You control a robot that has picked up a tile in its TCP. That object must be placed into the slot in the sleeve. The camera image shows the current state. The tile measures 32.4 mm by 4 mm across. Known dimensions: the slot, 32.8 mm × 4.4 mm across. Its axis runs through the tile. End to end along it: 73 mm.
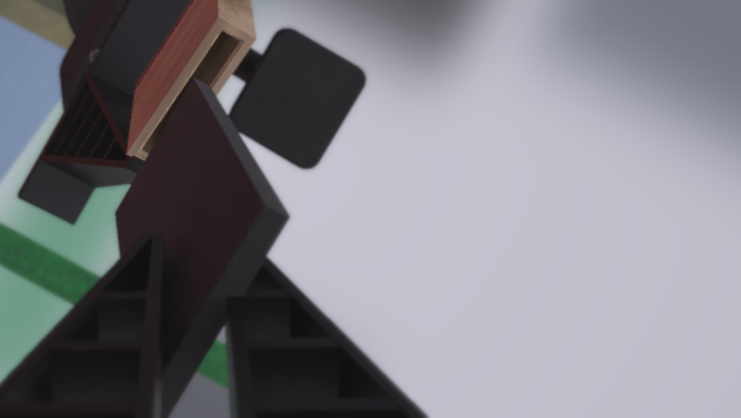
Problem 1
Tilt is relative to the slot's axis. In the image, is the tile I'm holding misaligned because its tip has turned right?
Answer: No

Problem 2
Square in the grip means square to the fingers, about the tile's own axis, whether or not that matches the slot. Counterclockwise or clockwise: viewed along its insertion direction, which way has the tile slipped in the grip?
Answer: It has slipped clockwise in the grip.

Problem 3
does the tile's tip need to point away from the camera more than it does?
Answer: no

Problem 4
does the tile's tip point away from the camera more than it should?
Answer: yes

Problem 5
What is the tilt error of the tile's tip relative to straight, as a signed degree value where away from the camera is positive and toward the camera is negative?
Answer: +14.0°

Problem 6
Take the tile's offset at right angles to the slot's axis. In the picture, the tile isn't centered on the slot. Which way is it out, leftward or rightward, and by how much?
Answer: Leftward, 5.2 mm

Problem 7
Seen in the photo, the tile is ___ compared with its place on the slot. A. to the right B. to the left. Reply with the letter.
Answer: B

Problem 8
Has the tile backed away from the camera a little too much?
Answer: Yes

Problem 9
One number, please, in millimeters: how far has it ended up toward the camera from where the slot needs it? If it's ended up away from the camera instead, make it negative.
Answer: -7.0 mm

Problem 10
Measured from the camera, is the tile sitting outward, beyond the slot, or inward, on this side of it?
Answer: Outward
